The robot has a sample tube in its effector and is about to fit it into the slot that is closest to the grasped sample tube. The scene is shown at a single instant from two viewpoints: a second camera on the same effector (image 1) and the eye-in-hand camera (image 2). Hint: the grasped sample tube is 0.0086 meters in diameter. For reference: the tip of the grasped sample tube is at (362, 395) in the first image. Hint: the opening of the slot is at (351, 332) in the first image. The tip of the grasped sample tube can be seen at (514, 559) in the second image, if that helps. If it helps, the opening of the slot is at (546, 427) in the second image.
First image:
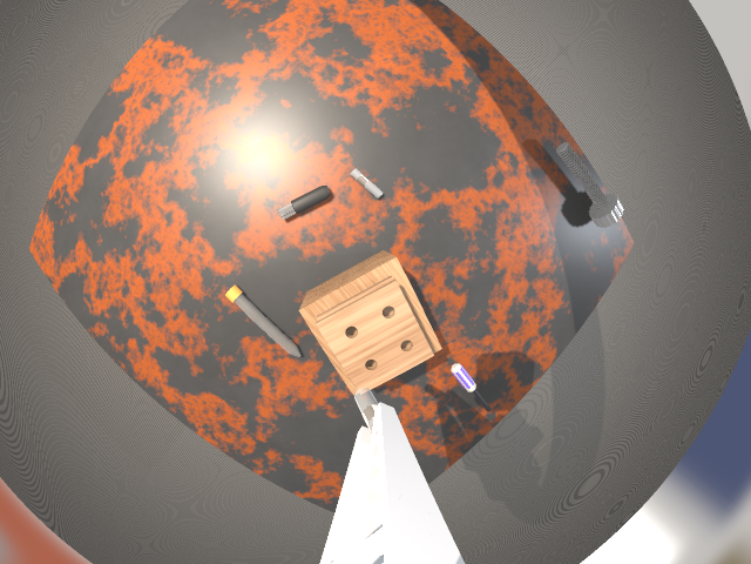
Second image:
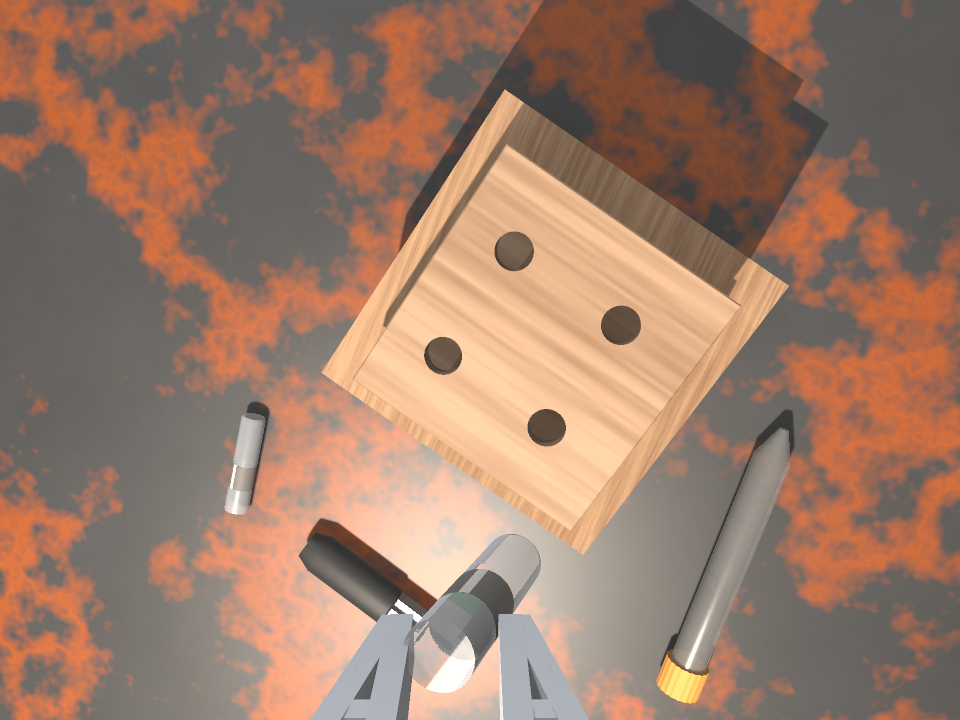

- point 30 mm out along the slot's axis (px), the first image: (353, 348)
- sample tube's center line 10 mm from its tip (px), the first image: (367, 404)
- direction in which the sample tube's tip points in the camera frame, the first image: [-0.26, -0.09, 0.96]
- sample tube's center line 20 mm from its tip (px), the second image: (478, 605)
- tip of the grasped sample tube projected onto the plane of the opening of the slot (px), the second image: (546, 423)
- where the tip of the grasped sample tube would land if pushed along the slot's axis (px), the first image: (353, 333)

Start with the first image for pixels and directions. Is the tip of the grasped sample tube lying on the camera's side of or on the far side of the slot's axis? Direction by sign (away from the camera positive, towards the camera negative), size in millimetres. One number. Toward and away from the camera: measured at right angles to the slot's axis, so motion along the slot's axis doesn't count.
1

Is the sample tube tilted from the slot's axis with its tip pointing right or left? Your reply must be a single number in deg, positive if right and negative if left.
-9

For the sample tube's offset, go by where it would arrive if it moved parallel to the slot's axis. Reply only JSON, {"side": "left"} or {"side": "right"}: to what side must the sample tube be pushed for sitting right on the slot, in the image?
{"side": "left"}

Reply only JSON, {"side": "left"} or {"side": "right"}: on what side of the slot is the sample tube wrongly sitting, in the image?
{"side": "right"}

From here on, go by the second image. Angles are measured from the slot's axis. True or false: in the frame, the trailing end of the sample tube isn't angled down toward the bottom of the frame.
True

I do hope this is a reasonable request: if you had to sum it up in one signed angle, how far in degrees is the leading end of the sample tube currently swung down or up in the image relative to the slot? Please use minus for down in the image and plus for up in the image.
-5°

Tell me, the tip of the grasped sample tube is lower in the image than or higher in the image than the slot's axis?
higher
